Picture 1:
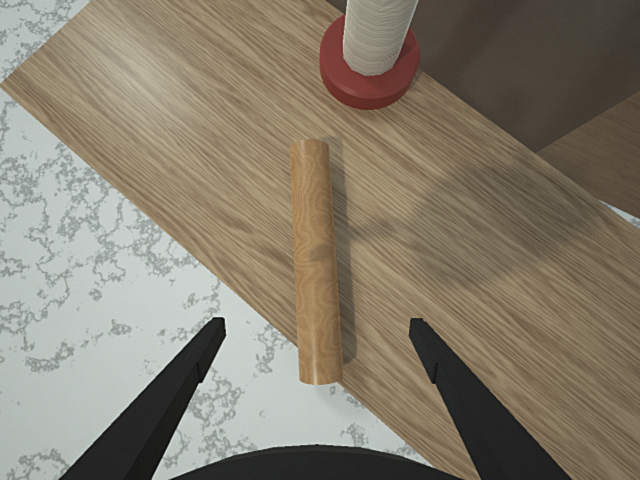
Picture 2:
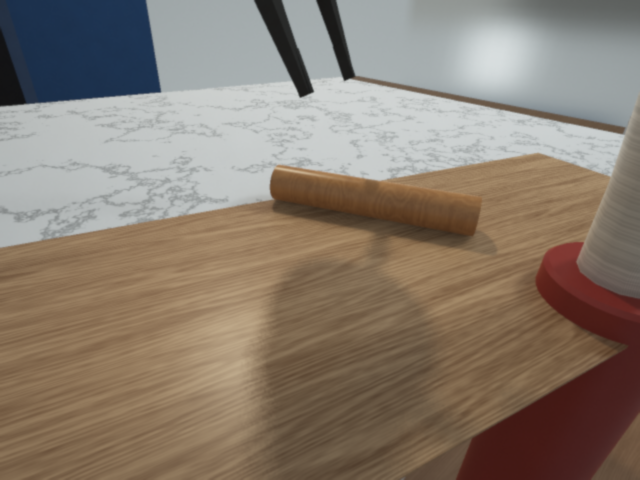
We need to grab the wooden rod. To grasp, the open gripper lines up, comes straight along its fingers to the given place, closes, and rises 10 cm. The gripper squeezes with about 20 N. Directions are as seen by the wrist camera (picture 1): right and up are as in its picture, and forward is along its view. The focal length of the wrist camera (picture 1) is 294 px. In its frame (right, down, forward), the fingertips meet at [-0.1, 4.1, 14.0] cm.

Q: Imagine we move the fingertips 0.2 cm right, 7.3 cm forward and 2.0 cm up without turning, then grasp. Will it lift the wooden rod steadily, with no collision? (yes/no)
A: no

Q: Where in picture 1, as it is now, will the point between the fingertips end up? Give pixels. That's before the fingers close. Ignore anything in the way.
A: [321, 269]

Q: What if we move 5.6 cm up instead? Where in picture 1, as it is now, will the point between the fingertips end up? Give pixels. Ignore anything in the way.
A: [317, 209]

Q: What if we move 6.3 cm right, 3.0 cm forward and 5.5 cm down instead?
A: [427, 407]

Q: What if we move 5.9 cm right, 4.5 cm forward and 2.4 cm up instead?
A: [413, 267]

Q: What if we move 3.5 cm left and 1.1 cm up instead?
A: [244, 302]

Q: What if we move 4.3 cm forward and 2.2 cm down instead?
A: [318, 342]

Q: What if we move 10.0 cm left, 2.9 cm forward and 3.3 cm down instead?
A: [144, 369]

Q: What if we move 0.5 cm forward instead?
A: [317, 323]

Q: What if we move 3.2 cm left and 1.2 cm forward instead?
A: [255, 319]
